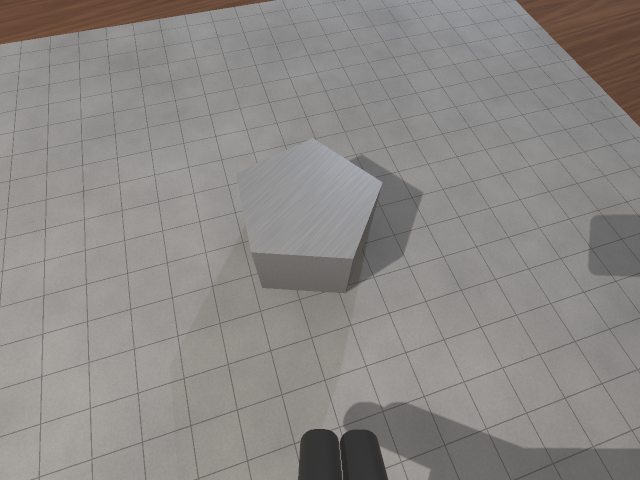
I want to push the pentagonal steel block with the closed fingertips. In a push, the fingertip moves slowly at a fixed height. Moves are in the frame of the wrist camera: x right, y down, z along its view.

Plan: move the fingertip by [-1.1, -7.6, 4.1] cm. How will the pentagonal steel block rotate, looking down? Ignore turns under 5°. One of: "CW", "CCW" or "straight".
straight
